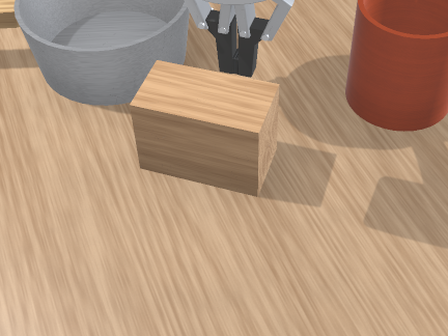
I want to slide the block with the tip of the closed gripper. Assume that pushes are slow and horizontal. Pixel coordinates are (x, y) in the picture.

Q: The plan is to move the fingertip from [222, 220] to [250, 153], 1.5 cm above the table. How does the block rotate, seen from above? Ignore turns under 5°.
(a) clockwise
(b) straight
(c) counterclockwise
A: c
